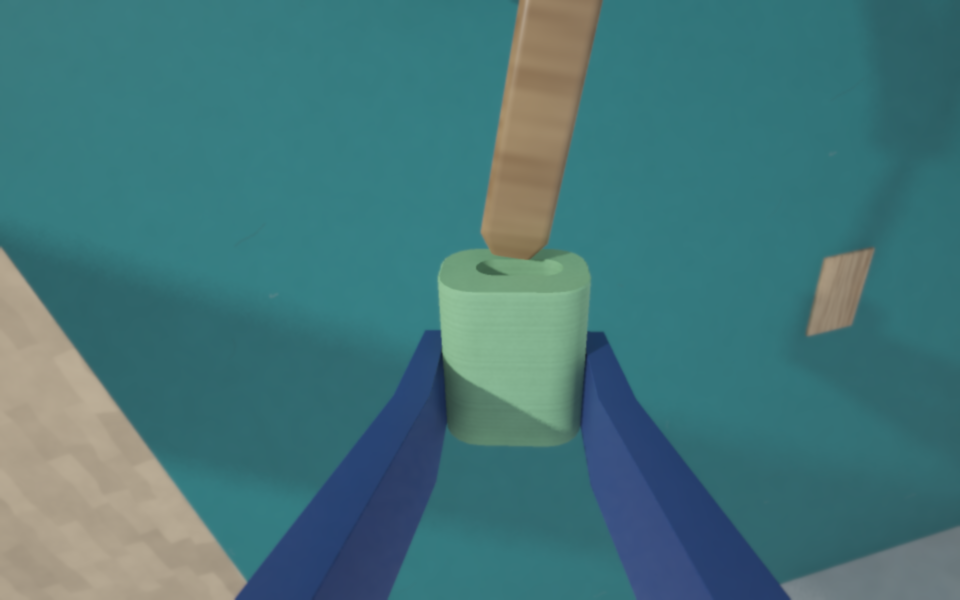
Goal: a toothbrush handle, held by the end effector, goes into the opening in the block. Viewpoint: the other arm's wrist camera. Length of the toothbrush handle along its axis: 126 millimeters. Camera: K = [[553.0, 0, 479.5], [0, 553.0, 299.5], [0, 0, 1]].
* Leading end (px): (511, 255)
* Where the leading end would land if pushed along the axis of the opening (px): (511, 264)
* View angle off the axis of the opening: 66.5 degrees
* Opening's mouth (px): (519, 267)

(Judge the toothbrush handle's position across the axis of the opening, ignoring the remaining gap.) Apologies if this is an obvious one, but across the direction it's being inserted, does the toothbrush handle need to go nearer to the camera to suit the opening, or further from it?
nearer

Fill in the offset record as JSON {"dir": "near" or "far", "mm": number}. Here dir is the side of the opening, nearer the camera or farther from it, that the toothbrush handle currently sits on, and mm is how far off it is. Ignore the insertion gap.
{"dir": "far", "mm": 2}

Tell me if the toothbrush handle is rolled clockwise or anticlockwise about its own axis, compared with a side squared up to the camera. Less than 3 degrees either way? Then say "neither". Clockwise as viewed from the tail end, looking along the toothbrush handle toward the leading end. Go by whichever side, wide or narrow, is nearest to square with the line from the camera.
Anticlockwise
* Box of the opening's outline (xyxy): [476, 259, 563, 275]

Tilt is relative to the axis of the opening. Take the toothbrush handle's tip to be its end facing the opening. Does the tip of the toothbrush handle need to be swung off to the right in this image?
Yes.

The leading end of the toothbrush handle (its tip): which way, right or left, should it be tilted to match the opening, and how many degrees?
Right, 10.2°
